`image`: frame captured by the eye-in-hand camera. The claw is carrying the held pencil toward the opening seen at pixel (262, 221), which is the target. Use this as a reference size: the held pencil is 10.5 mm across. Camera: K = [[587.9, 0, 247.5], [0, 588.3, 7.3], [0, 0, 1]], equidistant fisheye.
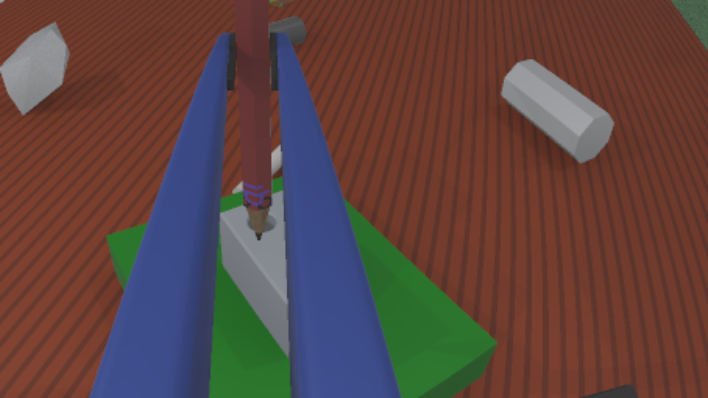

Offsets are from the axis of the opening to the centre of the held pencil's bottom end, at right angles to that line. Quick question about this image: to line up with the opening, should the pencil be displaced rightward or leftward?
It should be displaced rightward.
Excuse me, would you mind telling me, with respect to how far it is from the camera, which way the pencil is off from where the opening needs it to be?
Too near the camera
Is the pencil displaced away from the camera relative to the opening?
No
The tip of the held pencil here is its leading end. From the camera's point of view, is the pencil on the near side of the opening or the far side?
The near side.
